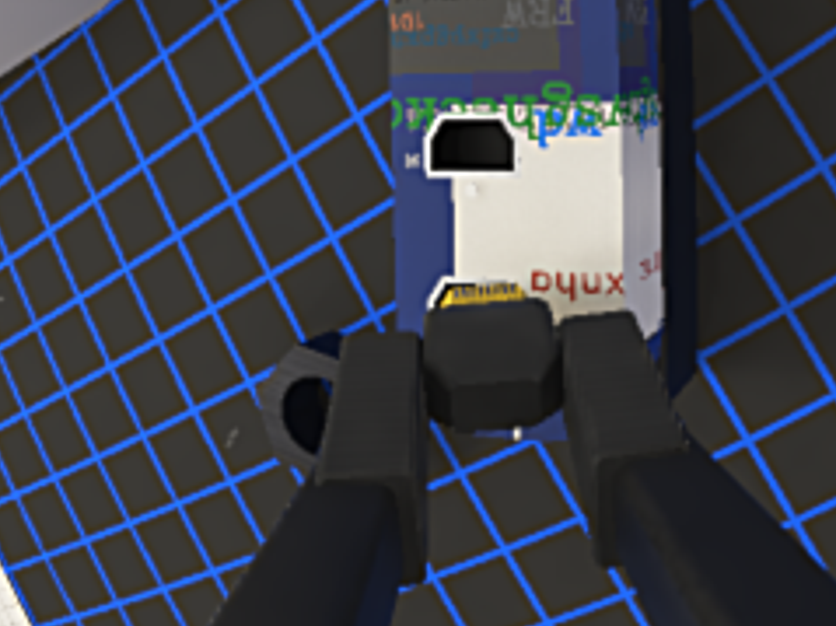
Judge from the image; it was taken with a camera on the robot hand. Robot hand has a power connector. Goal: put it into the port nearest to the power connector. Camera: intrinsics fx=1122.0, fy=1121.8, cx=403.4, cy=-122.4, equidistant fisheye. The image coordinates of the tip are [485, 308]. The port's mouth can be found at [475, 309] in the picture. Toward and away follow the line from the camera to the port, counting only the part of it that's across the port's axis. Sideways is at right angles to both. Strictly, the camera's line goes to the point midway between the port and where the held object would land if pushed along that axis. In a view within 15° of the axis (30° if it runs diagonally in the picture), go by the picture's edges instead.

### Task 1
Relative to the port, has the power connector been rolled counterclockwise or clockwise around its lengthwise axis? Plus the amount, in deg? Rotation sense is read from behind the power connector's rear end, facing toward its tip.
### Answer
counterclockwise, 1°

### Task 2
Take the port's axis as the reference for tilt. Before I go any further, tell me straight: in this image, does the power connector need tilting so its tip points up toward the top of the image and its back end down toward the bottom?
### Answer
No

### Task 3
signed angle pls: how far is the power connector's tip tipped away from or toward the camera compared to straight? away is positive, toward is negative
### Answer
+18°

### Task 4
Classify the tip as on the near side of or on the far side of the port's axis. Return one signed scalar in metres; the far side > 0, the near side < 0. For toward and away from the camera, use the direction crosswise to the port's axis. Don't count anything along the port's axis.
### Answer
-0.0037
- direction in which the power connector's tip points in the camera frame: [0.03, -0.02, 1.00]
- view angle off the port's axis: 27°
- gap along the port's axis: 0.0043 m
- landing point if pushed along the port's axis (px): [497, 301]
